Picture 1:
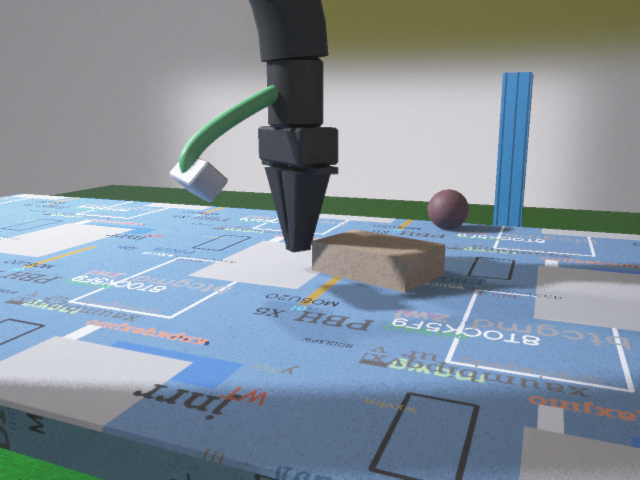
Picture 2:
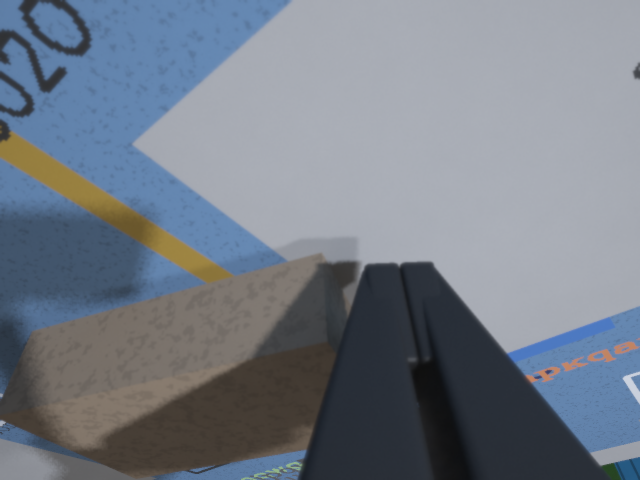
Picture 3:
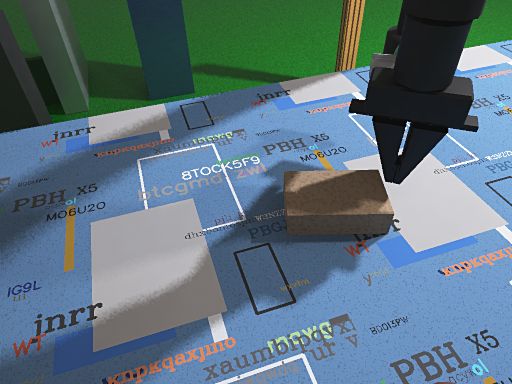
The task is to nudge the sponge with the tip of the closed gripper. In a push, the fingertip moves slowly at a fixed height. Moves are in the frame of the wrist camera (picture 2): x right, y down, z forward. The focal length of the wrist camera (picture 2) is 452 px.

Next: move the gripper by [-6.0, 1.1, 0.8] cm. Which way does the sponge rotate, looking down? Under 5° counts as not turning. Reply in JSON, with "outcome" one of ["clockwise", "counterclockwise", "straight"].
{"outcome": "counterclockwise"}
